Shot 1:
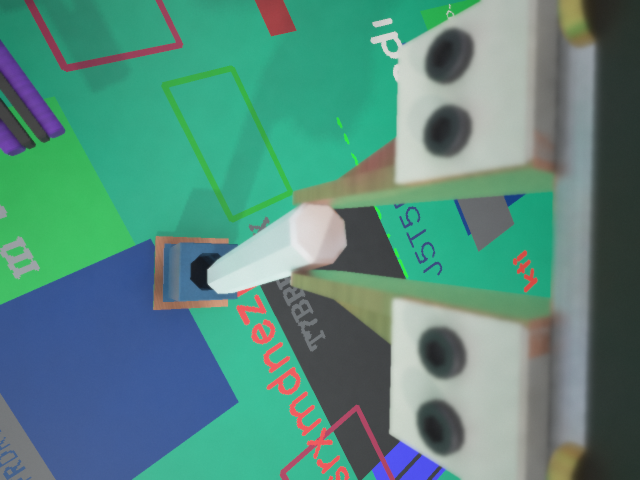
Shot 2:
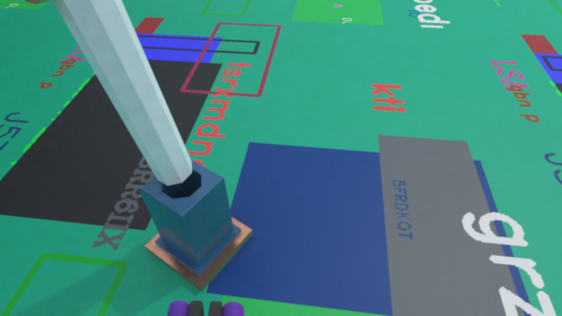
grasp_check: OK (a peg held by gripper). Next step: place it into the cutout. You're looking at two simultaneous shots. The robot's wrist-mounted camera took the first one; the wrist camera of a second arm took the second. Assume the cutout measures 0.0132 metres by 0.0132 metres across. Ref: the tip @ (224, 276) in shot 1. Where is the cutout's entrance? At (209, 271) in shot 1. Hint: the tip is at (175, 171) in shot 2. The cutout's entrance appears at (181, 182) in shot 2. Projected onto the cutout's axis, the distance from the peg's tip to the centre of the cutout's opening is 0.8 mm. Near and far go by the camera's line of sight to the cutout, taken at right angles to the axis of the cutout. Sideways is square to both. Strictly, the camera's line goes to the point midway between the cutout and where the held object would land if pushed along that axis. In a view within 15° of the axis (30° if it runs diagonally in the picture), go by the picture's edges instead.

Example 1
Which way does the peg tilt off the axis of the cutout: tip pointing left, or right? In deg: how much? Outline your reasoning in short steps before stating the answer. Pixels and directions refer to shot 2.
Tip at (175, 171)
50 mm back along its center line: (112, 47)
If it were straight, that would be at (131, 37)
The difference has a component of 21.3 px left
At about 4.27 px/mm, that's 21.3 / 4.27 = 5.0 mm
Its tail end leans asin(5.0 / 50) = 6° that way, so its tip points right
Final answer: right, 6°
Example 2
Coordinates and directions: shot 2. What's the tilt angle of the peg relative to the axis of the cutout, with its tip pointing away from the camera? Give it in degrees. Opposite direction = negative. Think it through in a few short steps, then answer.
Tip at (175, 171)
50 mm back along its center line: (112, 47)
If it were straight, that would be at (131, 37)
The difference has a component of 5.3 px closer to the camera
At about 1.85 px/mm, that's 5.3 / 1.85 = 2.9 mm
Its tail end leans asin(2.9 / 50) = 3° that way, so its tip points farther from the camera
Final answer: 3
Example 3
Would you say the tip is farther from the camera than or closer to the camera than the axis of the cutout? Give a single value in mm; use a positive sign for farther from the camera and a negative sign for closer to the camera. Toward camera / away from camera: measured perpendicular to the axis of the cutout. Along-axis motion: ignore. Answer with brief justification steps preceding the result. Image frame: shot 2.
Tip at (175, 171), cutout at (181, 182)
Gap along the axis ≈ 0.8 mm
Pushed straight in, it lands at (175, 173)
Its miss has a component of 10.8 px farther from the camera
Scale that way ≈ 2.07 px/mm
Offset = 10.8 / 2.07 = 5.2 mm
Final answer: 5.2
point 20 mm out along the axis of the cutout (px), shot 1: (223, 270)
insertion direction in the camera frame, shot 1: [-0.47, 0.09, 0.88]
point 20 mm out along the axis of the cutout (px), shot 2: (168, 139)
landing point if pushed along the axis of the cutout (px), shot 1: (223, 276)
